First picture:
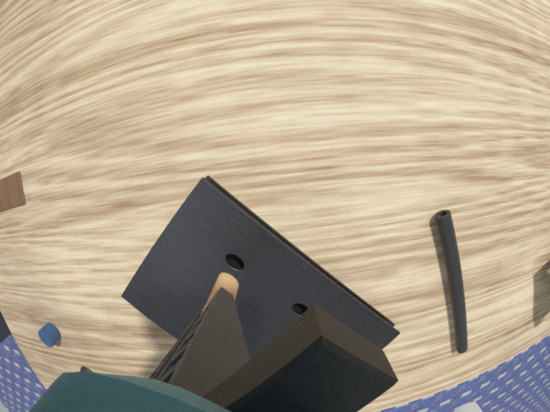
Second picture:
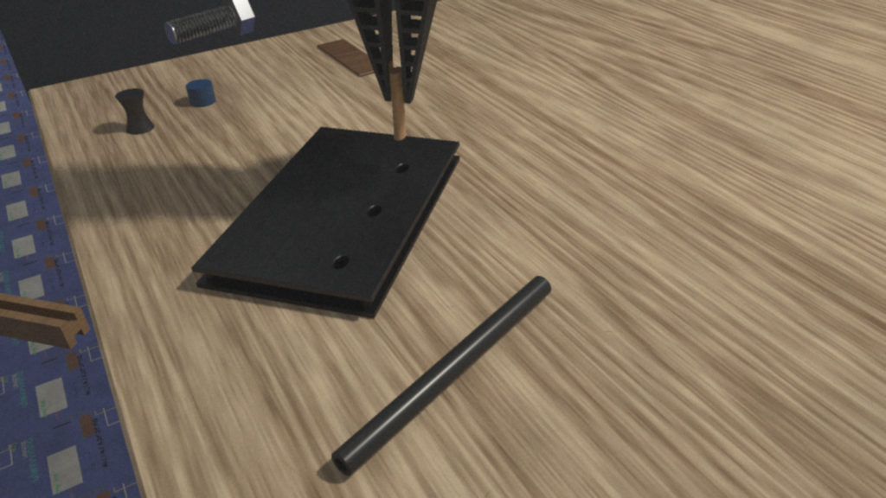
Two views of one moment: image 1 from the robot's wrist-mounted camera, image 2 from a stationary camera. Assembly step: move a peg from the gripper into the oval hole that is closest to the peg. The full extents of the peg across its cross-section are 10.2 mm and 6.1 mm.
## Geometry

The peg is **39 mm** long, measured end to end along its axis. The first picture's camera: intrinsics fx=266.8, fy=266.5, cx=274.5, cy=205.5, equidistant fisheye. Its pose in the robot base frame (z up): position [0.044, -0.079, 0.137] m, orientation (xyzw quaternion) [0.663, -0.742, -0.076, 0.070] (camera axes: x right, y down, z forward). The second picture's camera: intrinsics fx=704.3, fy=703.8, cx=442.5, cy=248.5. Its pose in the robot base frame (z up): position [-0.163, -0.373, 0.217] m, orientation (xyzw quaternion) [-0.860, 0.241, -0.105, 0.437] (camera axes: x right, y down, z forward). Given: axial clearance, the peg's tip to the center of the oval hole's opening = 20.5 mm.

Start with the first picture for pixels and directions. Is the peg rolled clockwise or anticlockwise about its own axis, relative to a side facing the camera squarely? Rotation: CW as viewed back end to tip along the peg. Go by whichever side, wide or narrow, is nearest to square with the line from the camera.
Clockwise

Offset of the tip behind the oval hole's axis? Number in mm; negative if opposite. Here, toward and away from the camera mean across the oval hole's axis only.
-0.1
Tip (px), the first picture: (228, 280)
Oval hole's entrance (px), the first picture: (234, 262)
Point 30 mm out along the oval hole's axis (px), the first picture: (224, 291)
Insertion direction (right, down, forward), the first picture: [0.00, -0.21, 0.98]
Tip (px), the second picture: (400, 136)
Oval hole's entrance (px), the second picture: (402, 168)
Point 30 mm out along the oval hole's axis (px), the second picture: (398, 120)
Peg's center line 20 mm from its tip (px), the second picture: (398, 103)
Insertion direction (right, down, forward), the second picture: [0.03, 0.80, 0.60]
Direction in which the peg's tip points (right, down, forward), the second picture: [0.02, 0.81, 0.59]
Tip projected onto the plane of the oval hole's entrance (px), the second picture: (402, 168)
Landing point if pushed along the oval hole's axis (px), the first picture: (235, 262)

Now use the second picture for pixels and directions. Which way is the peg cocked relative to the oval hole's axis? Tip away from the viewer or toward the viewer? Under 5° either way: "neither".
neither
